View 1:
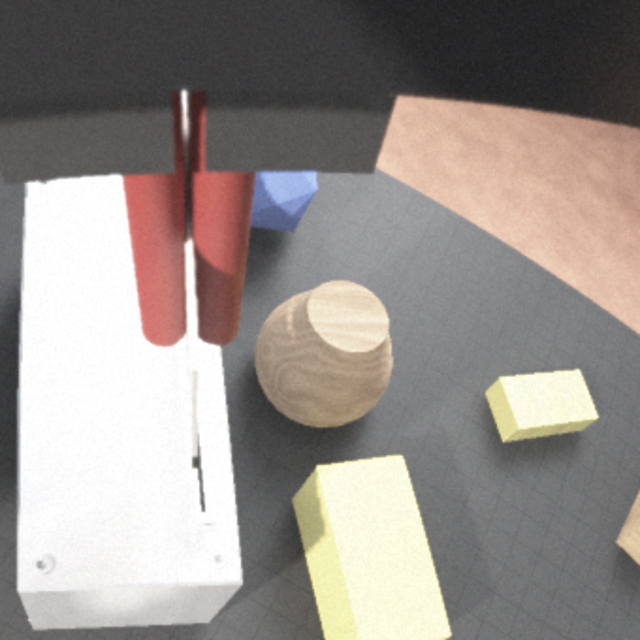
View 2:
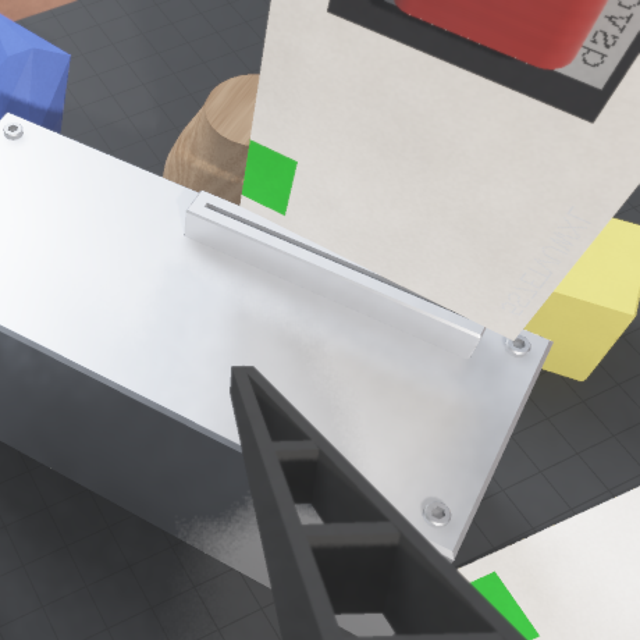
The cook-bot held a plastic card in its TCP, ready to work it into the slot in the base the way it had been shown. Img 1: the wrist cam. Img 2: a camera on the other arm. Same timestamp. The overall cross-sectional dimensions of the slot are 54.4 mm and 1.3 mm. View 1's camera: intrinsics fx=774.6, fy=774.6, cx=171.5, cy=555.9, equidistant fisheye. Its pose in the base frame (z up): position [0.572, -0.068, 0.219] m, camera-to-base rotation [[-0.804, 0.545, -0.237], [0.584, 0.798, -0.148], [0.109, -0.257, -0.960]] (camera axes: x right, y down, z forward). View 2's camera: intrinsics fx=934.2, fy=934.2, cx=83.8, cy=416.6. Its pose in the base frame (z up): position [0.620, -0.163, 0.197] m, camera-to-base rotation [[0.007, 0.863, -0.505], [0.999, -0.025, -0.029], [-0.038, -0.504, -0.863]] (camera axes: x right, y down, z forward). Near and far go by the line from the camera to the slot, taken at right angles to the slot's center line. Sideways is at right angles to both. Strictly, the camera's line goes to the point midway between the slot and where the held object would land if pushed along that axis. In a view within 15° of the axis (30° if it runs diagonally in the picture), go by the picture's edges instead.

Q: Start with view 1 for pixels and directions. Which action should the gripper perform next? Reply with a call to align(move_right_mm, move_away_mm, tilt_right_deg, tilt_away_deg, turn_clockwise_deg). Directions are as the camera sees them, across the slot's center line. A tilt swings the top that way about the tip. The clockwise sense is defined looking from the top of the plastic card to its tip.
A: align(-0.3, 8.1, 6, 5, -2)
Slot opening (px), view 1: (194, 401)
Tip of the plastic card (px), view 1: (189, 424)
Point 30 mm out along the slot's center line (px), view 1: (215, 335)
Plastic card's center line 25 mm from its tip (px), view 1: (188, 377)
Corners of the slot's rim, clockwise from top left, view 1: (184, 307), (189, 307), (205, 508), (200, 508)
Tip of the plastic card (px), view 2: (372, 269)
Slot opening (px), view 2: (333, 258)
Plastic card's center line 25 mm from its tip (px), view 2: (407, 186)
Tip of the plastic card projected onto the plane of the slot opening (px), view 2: (366, 283)
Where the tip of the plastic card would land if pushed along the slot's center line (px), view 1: (186, 432)
